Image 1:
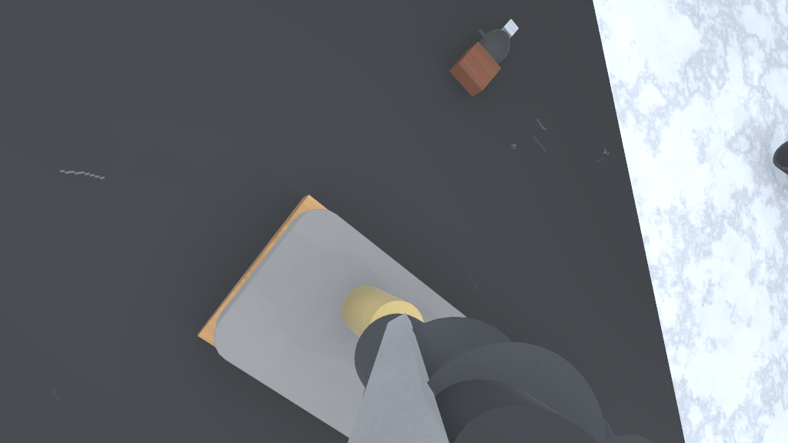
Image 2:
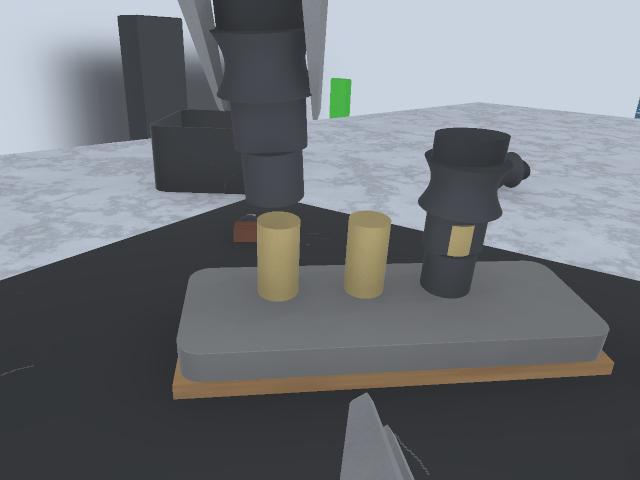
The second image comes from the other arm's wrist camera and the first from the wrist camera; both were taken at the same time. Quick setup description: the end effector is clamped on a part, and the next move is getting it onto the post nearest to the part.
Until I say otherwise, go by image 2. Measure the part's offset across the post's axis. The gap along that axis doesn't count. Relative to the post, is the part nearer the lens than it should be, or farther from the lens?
Nearer
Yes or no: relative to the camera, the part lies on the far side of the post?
No
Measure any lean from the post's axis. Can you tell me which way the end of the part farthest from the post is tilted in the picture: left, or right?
Left
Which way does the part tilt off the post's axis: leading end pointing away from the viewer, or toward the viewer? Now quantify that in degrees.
Away, 2 deg
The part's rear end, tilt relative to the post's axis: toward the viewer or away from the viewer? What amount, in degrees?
Toward, 2 deg
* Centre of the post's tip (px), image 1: [396, 330]
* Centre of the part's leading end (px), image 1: [395, 355]
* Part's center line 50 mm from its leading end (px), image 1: [462, 421]
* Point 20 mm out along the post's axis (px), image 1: [419, 345]
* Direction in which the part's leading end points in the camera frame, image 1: [-0.26, 0.02, 0.96]
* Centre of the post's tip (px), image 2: [278, 220]
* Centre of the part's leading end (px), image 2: [275, 195]
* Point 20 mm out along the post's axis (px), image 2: [279, 178]
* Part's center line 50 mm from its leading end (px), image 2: [266, 75]
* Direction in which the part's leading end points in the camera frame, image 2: [0.02, 0.87, 0.48]
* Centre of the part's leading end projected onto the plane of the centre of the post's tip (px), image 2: [274, 226]
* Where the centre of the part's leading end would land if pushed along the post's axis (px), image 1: [380, 343]
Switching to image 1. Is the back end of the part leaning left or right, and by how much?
Left, 4°
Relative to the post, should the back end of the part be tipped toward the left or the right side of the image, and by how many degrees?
Toward the right side, 4 degrees
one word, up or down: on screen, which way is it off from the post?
down
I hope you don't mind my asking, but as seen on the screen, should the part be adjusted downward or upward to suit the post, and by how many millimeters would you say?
Upward, 3.9 mm
